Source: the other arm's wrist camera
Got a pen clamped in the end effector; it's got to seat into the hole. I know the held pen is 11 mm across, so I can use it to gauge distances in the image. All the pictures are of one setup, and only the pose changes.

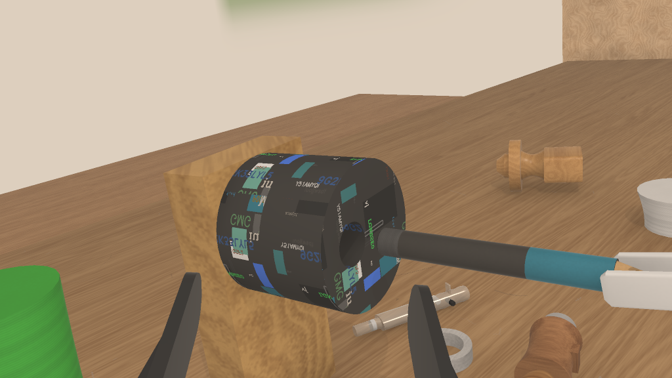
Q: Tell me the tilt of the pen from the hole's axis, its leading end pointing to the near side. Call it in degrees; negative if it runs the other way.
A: 0

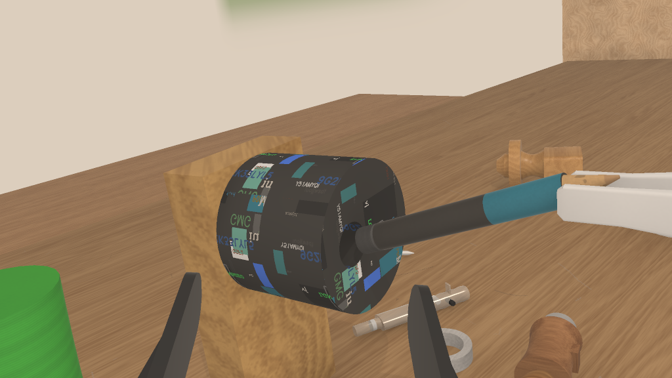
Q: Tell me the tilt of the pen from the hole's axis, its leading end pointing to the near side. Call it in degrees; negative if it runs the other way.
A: -9

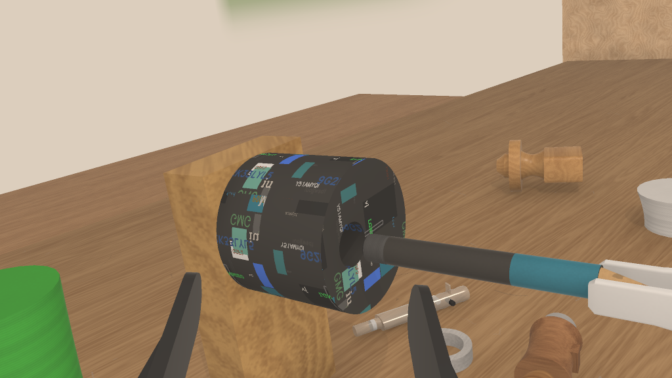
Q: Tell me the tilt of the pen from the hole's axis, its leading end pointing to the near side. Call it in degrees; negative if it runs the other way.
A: 0

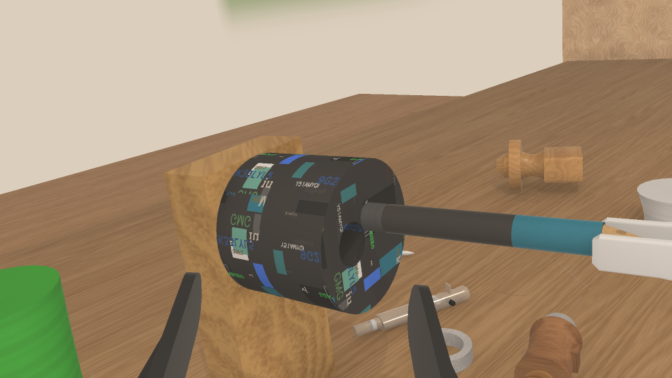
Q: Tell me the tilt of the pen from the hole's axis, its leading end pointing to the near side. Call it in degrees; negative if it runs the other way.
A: 3

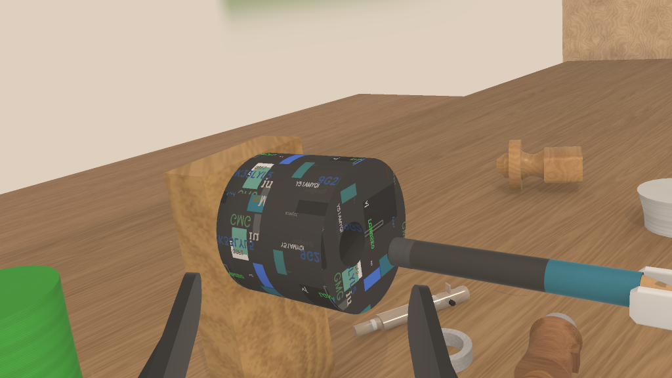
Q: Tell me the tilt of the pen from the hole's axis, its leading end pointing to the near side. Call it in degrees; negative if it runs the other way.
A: 0

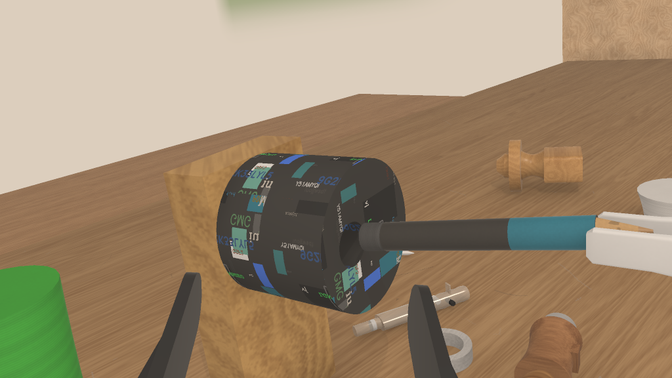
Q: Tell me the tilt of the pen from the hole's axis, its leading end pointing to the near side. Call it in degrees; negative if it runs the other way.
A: 1

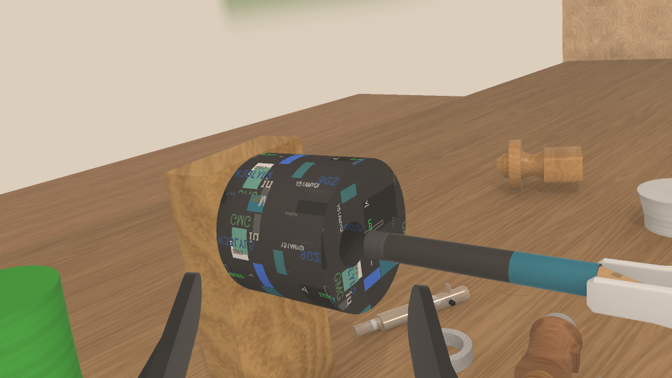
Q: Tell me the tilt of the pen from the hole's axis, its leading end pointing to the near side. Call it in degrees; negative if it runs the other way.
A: 0

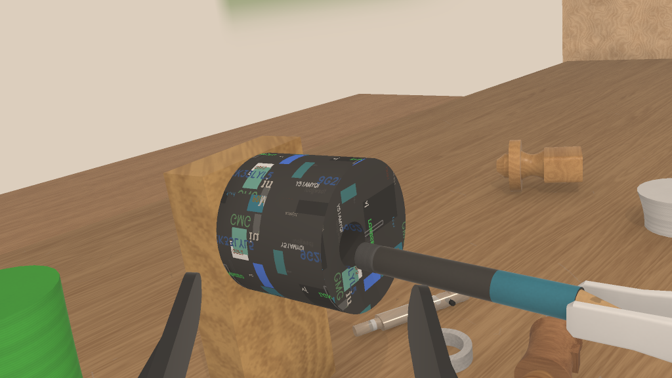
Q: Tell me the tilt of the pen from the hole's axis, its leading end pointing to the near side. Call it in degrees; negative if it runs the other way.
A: -5
